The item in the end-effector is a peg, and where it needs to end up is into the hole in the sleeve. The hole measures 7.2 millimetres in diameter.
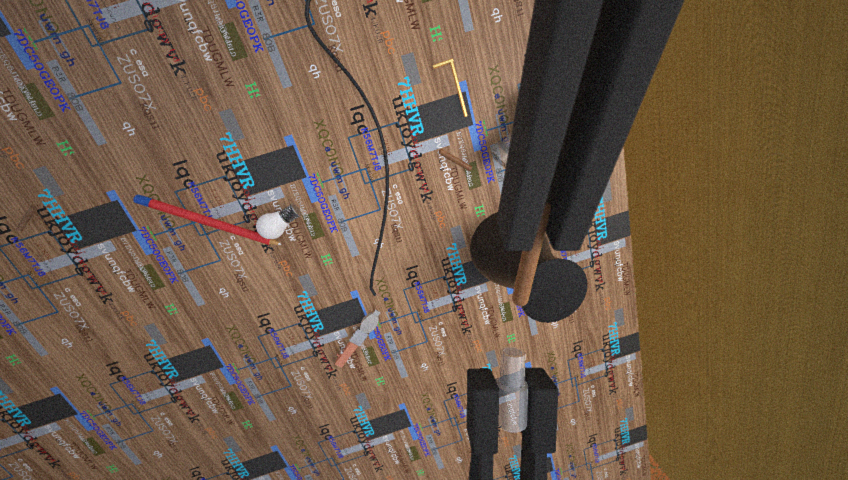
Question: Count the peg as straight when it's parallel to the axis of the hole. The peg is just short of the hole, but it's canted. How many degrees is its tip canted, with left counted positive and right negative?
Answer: +10°
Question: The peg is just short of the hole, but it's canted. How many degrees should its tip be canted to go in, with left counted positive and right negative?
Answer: -10°
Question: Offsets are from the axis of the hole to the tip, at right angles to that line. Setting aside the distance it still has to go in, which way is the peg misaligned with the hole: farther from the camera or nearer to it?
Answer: Nearer
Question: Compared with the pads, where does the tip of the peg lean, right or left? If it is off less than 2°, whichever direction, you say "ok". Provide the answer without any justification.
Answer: Left
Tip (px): [518, 305]
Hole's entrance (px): [512, 351]
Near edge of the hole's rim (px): [512, 355]
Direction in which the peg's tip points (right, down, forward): [-0.14, 0.95, 0.26]
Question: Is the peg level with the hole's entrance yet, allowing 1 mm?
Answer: No
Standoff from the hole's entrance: 2.43 cm
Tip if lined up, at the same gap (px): [514, 292]
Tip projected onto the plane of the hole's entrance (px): [516, 371]
